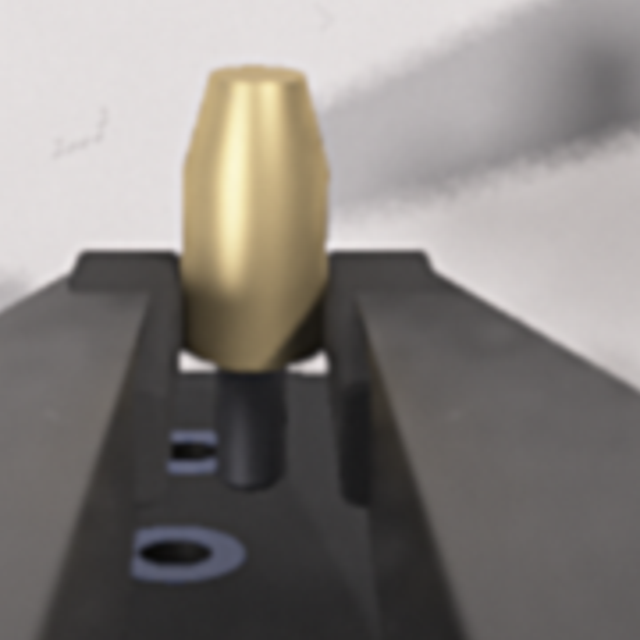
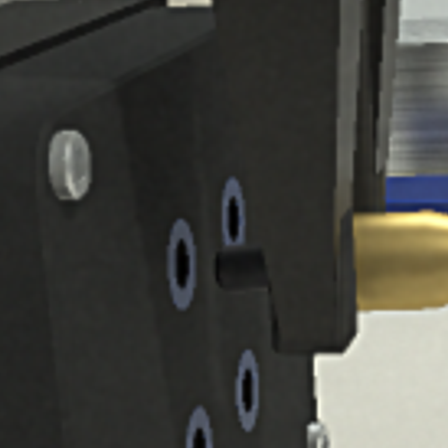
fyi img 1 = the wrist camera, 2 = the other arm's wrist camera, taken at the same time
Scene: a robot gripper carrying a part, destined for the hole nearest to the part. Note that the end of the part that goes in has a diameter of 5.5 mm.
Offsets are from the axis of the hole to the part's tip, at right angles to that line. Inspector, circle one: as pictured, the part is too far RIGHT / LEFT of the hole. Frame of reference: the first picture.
Right
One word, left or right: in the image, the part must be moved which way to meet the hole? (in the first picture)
left
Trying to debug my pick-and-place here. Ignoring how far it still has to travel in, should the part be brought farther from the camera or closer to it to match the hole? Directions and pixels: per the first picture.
Farther
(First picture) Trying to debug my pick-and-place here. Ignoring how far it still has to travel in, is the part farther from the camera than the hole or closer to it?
Closer
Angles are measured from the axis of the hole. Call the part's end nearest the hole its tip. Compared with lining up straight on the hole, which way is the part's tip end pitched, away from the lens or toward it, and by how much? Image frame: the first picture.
Away from the lens, 2°
